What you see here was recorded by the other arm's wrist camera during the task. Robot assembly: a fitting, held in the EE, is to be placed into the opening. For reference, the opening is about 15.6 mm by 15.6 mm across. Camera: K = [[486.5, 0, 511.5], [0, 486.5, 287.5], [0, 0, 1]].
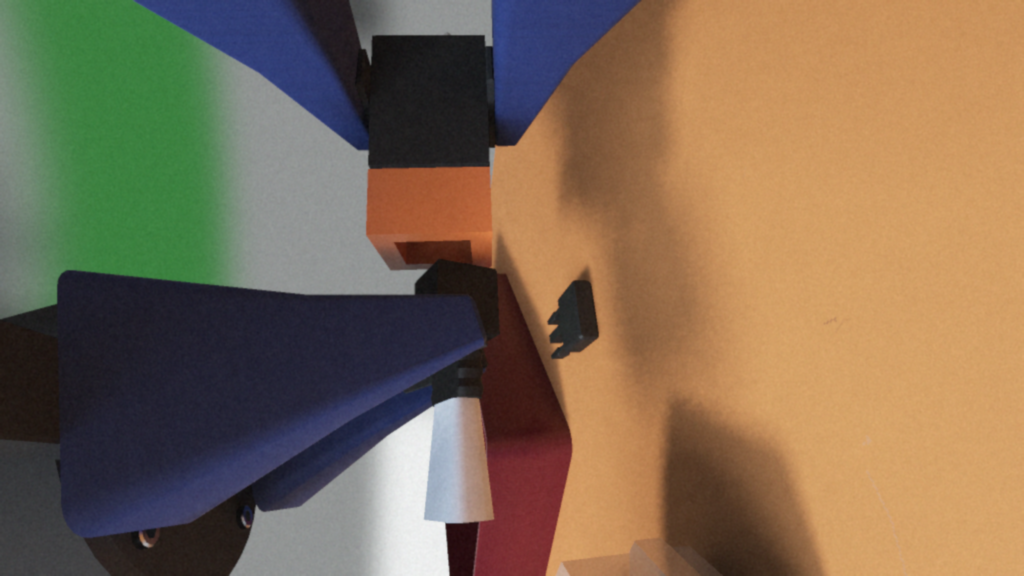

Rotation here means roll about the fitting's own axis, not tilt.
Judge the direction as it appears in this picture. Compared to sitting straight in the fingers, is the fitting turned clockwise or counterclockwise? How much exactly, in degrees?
28 degrees clockwise
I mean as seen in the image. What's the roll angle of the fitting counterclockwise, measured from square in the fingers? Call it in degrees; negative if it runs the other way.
-28
